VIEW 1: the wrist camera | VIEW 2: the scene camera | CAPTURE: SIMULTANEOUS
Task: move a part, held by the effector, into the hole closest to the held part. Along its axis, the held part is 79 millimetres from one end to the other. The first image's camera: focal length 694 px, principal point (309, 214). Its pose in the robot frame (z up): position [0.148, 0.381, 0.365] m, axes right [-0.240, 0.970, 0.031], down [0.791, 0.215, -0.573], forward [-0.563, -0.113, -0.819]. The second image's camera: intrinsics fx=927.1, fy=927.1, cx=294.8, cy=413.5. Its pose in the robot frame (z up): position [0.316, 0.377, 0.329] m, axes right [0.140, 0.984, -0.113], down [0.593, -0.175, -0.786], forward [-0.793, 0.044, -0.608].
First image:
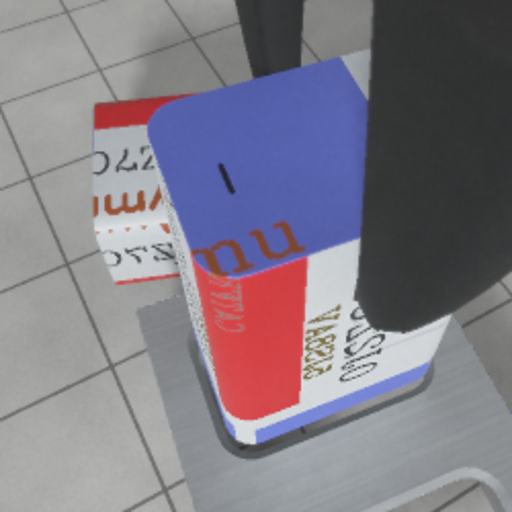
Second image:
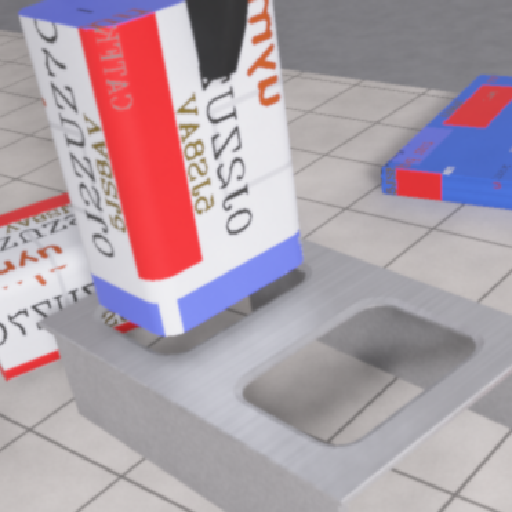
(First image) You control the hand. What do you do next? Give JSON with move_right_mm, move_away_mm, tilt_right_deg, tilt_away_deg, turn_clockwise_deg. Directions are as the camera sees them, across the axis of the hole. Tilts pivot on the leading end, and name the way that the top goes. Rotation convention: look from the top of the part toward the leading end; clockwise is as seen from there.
{"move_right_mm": -0.2, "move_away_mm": 0.1, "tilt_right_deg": 0, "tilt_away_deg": 0, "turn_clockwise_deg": 0}
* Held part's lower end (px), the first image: (311, 344)
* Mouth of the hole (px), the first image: (310, 351)
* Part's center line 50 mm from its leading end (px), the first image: (320, 240)
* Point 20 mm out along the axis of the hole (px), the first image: (313, 317)
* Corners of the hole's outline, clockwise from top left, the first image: (188, 325), (373, 261), (437, 378), (234, 460)
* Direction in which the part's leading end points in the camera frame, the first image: [-0.03, 0.57, 0.82]
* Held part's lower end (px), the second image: (202, 278)
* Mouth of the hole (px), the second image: (203, 292)
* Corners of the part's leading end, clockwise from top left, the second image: (89, 299), (229, 226), (312, 258), (168, 341)
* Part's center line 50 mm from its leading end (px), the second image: (168, 110)
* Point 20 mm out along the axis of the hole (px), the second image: (191, 231)
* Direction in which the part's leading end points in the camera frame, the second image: [0.11, 0.79, 0.61]
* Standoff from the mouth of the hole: 4.6 mm
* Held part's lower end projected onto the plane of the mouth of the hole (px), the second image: (204, 292)
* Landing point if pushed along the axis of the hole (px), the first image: (311, 352)
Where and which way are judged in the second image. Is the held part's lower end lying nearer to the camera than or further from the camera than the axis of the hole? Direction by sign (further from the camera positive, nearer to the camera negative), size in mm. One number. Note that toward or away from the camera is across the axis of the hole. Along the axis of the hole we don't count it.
-0.1
